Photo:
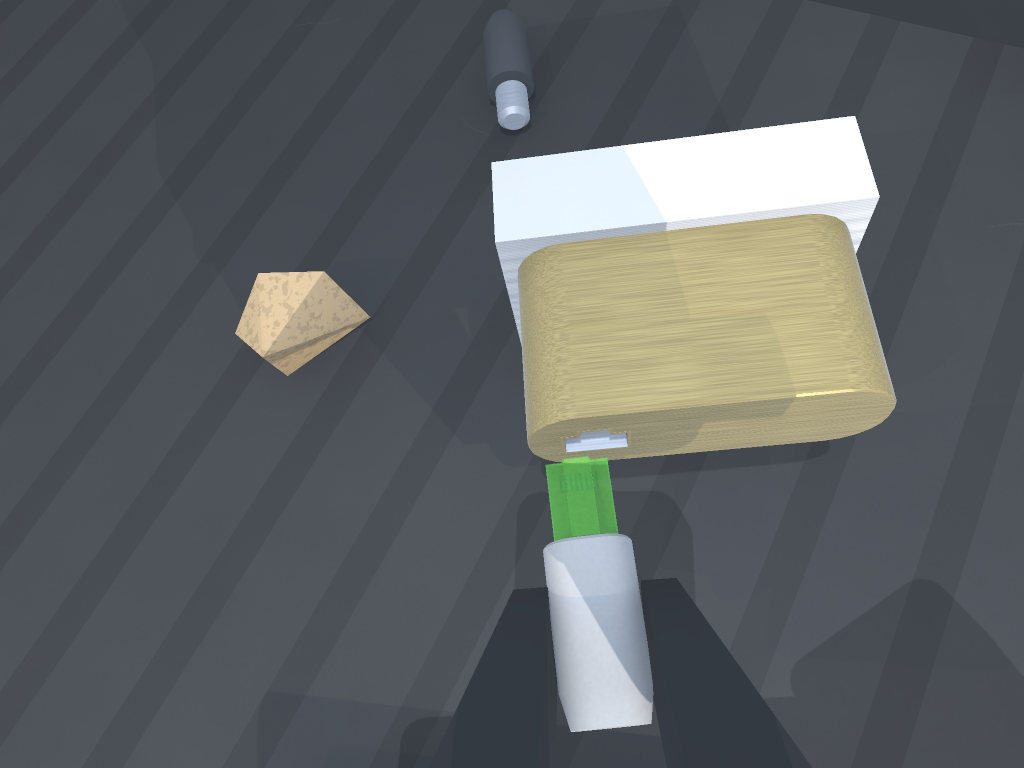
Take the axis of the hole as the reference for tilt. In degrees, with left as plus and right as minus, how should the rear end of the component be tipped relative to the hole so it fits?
+2°
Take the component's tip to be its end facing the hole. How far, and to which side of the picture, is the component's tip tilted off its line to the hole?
2° to the left
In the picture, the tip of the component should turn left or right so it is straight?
right
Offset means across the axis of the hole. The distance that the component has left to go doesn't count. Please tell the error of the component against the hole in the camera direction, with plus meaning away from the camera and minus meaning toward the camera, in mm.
-3.0 mm
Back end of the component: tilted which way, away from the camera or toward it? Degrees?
Away from the camera, 2°
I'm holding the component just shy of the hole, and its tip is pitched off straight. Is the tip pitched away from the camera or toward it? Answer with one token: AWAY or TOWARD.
TOWARD
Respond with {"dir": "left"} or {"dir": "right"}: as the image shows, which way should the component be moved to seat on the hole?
{"dir": "right"}
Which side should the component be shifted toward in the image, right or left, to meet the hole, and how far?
Right, 4.1 mm
